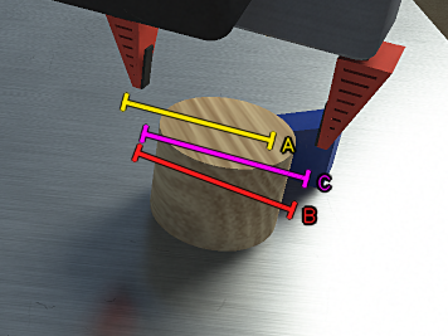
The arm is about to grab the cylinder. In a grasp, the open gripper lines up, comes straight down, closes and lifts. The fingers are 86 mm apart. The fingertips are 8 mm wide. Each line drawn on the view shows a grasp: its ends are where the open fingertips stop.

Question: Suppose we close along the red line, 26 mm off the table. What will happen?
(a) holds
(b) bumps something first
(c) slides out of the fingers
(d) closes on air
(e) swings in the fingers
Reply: a
